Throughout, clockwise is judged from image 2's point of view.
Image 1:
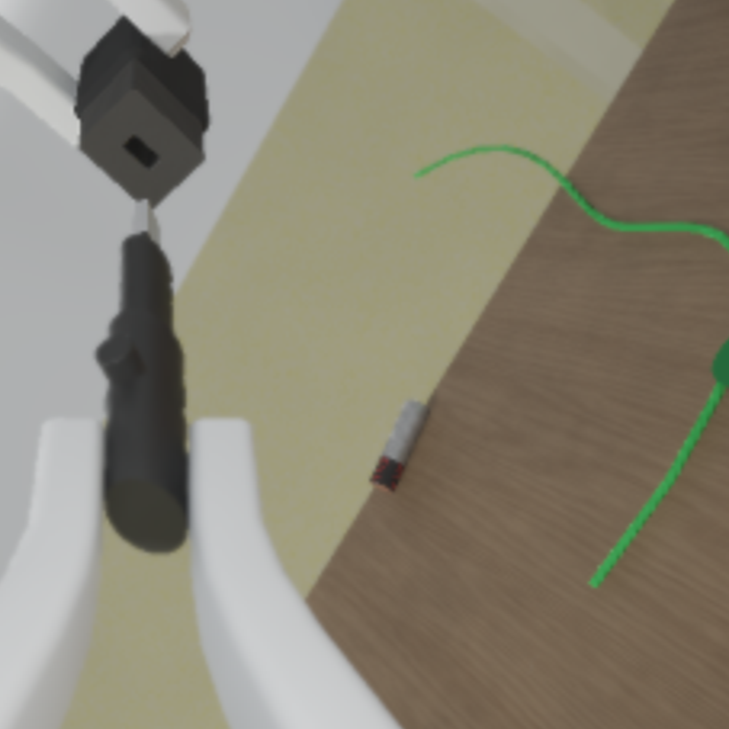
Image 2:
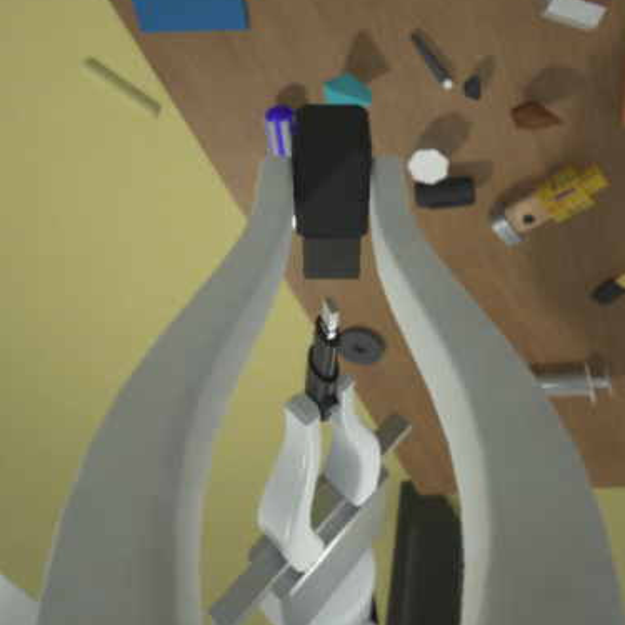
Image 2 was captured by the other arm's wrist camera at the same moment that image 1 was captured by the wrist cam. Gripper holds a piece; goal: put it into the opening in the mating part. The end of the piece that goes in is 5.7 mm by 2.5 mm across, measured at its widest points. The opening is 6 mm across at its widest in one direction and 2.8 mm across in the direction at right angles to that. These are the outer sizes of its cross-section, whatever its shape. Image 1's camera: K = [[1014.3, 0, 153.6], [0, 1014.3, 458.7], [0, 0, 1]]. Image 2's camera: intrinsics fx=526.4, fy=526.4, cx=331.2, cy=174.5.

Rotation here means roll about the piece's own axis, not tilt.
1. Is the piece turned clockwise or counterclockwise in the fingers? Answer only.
clockwise
